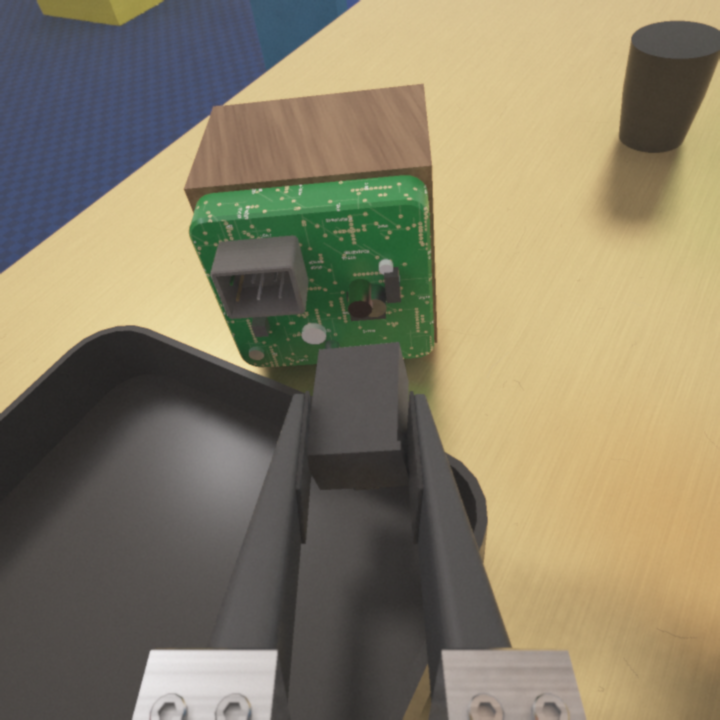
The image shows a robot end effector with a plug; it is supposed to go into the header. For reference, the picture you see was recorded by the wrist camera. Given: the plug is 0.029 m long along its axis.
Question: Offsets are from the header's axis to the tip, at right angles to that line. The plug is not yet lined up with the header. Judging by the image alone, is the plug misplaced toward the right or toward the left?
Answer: Toward the right

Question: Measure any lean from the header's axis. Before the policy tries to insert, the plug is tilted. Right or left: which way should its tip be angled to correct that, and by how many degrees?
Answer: Left, 2 degrees

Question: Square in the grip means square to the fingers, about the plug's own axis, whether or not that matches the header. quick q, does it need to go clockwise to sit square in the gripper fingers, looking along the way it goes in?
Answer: yes

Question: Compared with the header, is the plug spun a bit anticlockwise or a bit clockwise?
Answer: anticlockwise

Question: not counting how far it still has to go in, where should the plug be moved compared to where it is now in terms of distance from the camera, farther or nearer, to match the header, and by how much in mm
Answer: farther, 5.2 mm

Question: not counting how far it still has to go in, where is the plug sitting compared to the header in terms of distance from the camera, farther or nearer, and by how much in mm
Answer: nearer, 5.2 mm
